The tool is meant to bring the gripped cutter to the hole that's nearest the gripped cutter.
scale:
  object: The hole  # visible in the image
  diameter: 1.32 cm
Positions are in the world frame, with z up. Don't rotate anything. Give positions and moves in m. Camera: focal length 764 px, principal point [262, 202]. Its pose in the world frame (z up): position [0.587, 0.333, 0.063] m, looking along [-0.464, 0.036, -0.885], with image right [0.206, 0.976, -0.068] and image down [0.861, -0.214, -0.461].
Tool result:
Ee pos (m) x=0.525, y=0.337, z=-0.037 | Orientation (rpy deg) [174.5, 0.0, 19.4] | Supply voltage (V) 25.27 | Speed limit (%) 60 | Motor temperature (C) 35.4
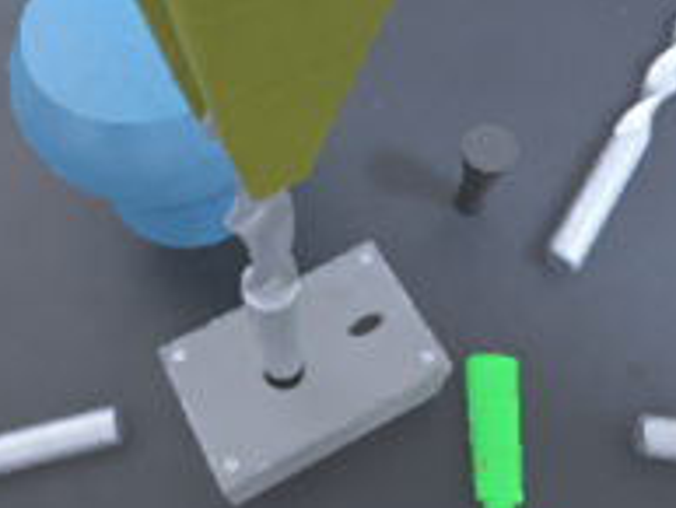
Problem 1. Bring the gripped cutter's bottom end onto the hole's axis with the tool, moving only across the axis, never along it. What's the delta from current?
x=0.000, y=0.000, z=0.000
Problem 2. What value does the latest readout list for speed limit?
60%
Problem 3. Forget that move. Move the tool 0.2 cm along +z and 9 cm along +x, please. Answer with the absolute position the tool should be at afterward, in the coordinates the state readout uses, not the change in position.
x=0.615, y=0.337, z=-0.035
